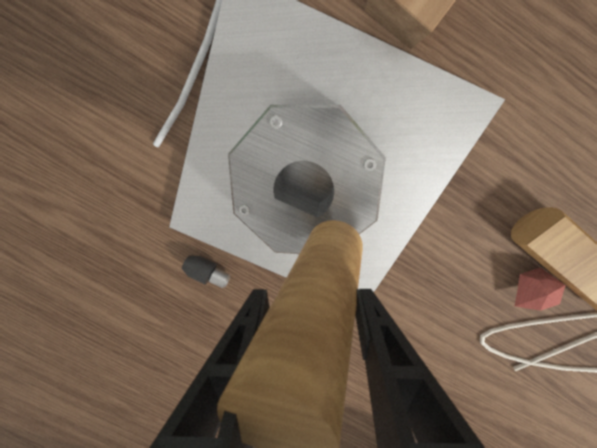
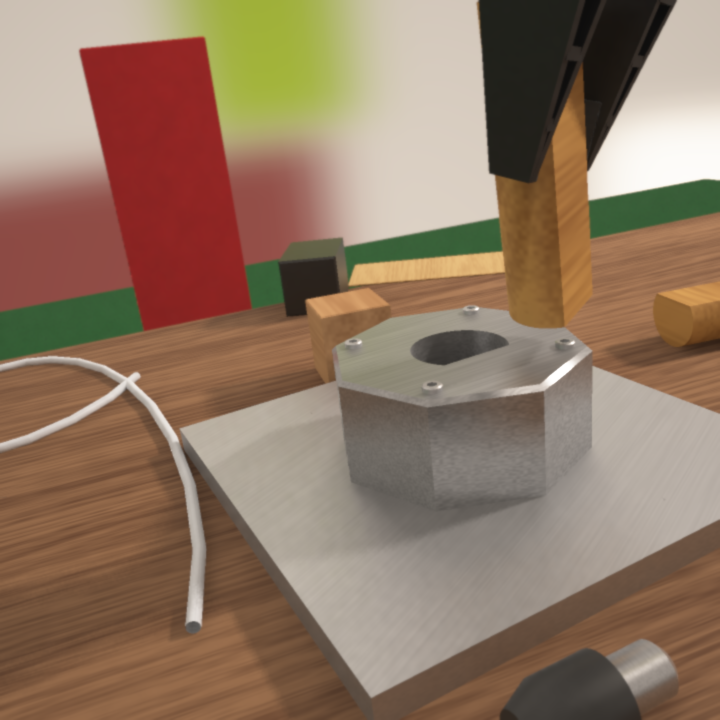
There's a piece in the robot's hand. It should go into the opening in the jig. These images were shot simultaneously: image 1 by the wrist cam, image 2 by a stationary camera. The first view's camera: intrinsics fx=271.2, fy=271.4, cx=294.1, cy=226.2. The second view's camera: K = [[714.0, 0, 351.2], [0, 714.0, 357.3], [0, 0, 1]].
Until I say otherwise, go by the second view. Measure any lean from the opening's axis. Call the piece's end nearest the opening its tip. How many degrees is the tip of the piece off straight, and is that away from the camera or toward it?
8°, away from the camera

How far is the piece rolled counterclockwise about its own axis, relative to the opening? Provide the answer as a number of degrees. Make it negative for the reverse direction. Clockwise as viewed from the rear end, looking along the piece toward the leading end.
25

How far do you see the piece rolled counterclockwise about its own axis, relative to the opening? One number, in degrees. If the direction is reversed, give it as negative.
25

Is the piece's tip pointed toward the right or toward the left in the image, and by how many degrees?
Toward the right, 3°

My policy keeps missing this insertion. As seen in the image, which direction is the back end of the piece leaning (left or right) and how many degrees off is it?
Left, 3 degrees
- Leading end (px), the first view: x=334, y=245
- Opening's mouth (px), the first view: x=303, y=191
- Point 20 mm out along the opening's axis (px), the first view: x=298, y=204
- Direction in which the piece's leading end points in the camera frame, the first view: [0.28, -0.39, 0.88]
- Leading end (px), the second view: x=554, y=307
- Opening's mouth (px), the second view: x=459, y=346
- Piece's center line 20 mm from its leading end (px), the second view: x=549, y=245
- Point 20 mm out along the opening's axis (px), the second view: x=454, y=284
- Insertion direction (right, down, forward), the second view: [0.11, 0.93, 0.36]
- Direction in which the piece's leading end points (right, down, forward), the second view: [0.20, 0.86, 0.46]
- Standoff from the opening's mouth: 1.0 cm
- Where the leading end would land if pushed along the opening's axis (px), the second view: x=554, y=339
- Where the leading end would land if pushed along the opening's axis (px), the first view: x=334, y=236

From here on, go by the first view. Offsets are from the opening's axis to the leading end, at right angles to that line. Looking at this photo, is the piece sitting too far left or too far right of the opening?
It's sitting too far right.

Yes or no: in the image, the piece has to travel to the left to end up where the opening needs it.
Yes
